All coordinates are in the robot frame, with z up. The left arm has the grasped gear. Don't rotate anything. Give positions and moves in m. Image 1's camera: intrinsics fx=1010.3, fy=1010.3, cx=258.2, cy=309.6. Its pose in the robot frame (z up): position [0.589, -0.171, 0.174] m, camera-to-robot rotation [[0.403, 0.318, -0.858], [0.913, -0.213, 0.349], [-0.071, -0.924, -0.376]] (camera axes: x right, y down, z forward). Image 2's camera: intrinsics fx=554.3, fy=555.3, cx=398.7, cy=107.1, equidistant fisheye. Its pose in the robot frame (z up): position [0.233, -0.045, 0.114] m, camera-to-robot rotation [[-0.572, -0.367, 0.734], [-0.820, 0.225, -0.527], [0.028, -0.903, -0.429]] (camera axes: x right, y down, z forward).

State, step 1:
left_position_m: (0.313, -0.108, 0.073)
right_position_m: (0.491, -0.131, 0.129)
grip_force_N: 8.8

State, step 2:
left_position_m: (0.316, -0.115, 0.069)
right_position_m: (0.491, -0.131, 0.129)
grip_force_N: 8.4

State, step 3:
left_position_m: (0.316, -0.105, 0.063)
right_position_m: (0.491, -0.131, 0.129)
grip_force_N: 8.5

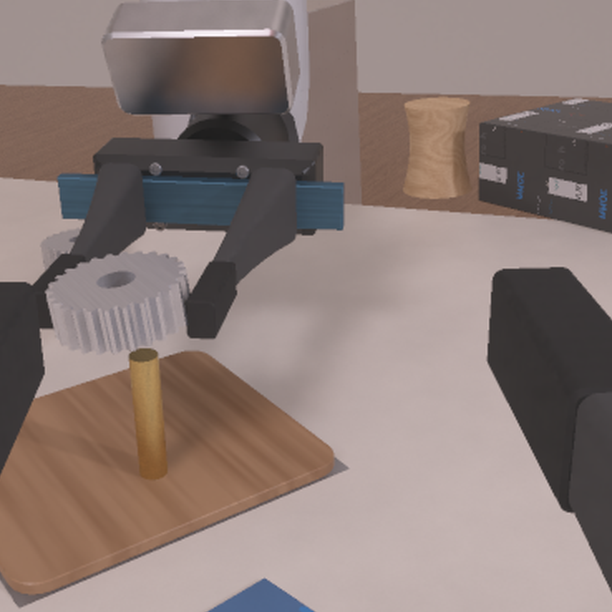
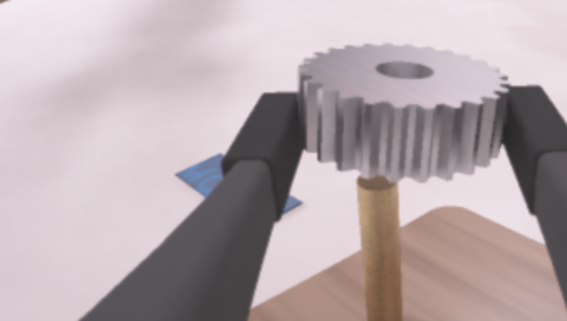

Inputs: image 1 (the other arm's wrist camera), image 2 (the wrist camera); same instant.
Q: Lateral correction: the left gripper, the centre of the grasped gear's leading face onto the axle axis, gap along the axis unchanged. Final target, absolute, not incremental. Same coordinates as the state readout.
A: (0.319, -0.101, 0.063)

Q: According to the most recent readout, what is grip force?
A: 8.5 N
